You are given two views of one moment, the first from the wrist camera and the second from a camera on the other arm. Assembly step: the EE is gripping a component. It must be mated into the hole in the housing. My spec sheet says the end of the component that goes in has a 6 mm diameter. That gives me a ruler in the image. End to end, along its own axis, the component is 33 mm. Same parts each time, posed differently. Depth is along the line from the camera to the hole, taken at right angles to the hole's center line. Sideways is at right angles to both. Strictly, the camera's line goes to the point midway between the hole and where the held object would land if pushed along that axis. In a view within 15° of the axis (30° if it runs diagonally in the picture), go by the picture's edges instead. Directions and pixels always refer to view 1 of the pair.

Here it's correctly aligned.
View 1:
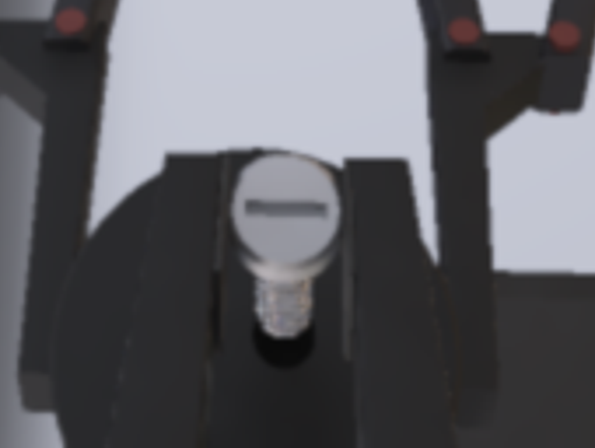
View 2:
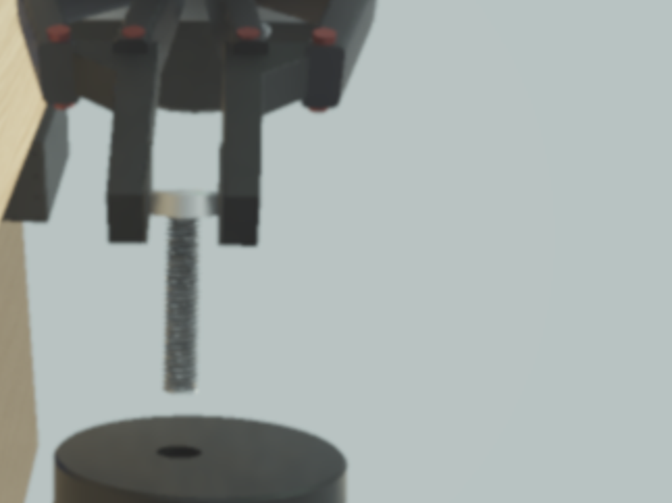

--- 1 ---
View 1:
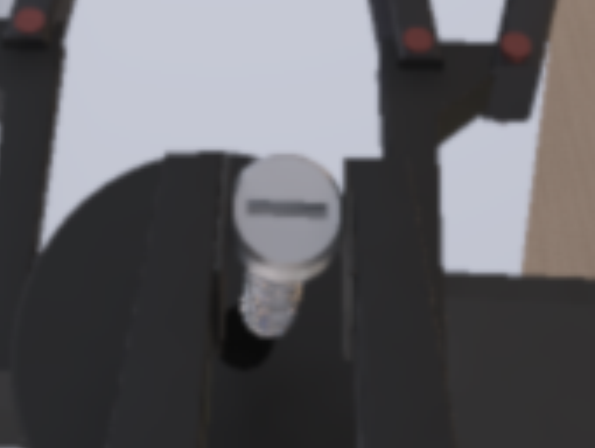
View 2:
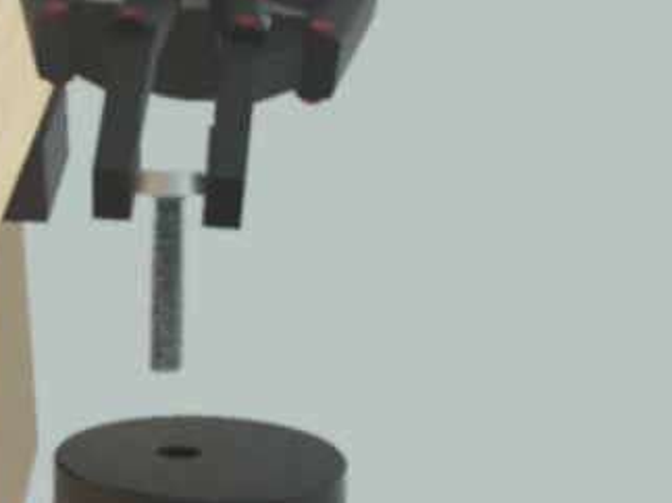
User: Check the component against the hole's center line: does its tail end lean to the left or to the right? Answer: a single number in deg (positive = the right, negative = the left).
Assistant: 0
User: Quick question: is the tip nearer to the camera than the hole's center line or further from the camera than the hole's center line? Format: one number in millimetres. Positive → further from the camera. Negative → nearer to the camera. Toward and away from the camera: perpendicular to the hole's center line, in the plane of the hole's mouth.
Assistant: -0.1
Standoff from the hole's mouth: 13.4 mm

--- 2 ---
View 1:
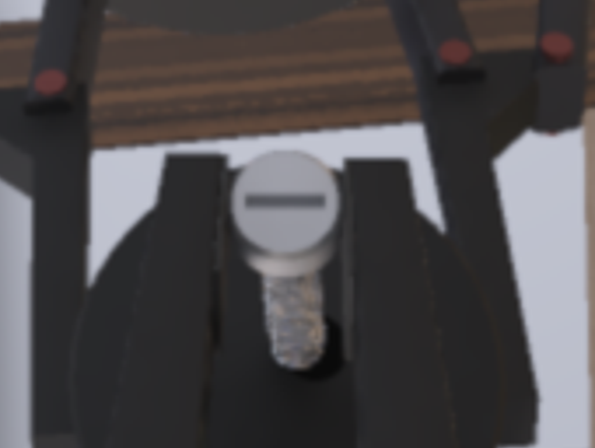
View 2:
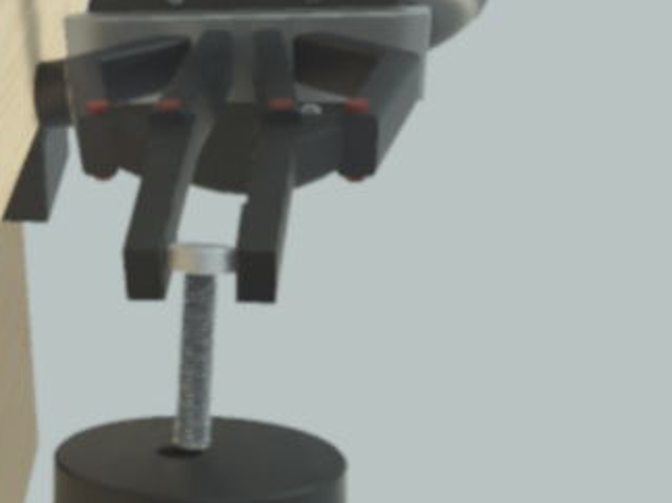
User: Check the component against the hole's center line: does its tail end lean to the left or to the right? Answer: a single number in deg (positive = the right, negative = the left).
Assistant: -2
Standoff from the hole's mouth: 1.5 mm

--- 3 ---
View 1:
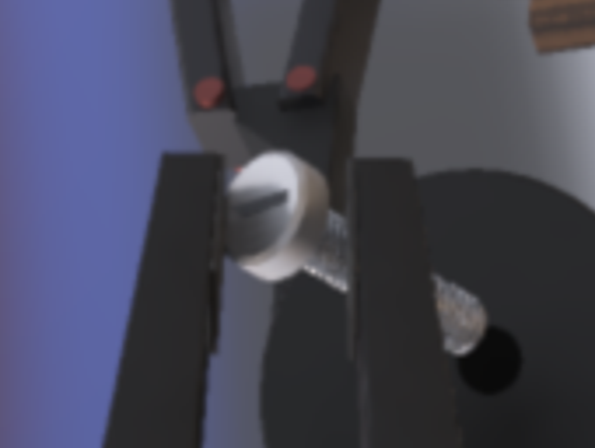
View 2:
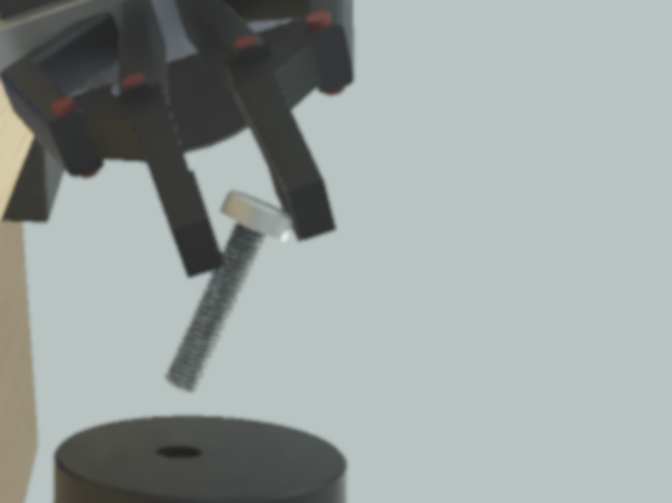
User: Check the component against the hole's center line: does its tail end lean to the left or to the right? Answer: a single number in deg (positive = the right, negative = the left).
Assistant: -22
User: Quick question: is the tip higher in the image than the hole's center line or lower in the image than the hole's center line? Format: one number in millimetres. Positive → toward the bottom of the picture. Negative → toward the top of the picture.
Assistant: 0.0
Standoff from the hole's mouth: 11.2 mm

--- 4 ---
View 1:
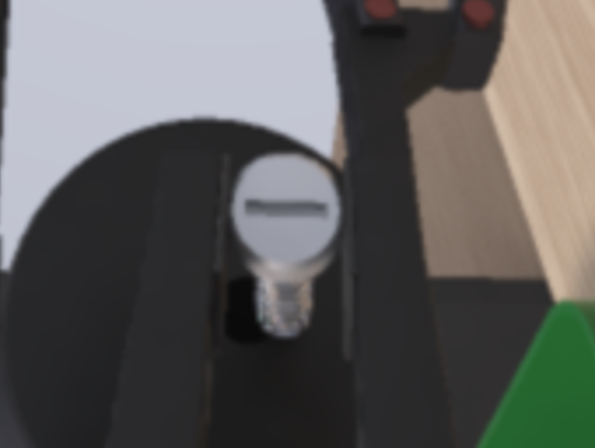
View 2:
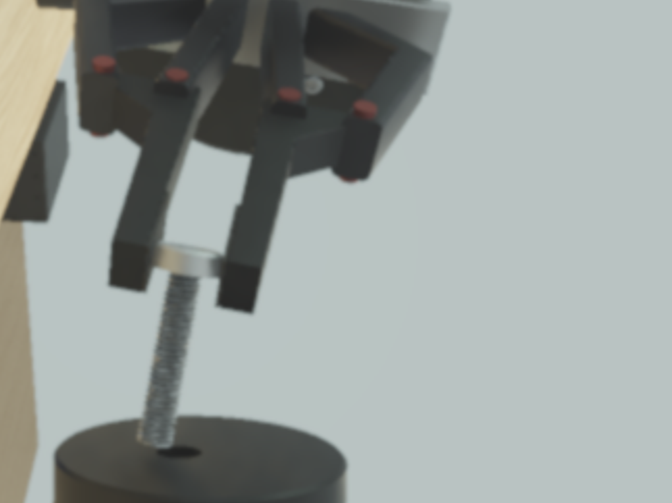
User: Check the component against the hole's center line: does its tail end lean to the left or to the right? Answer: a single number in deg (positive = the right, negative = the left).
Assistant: -8
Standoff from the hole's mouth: 1.5 mm

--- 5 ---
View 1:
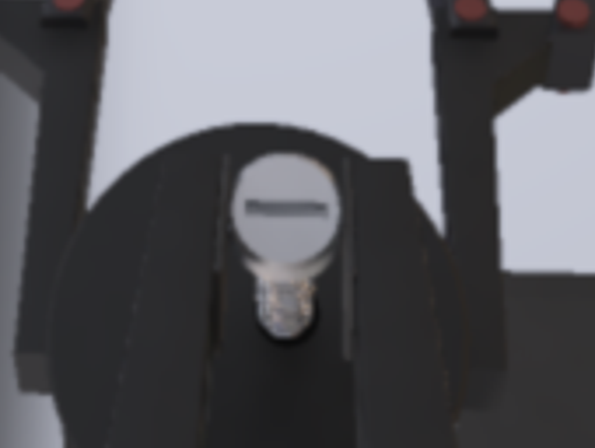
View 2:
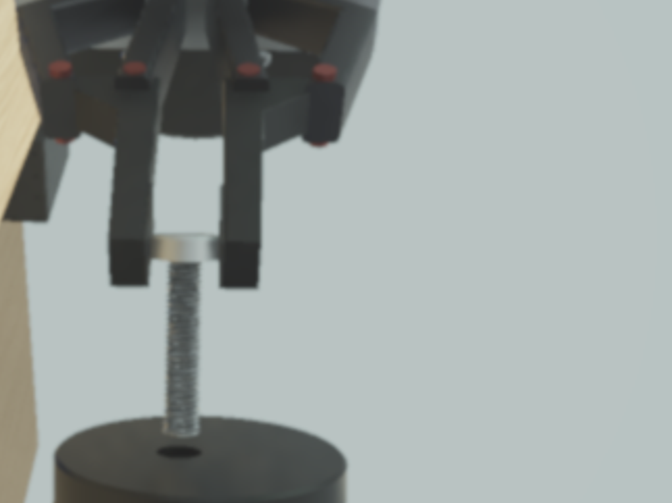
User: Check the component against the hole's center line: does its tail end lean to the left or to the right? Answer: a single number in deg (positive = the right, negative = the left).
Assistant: 0
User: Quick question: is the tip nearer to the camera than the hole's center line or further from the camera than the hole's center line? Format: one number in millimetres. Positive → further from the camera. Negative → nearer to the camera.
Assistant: -0.5
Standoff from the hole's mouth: 3.1 mm
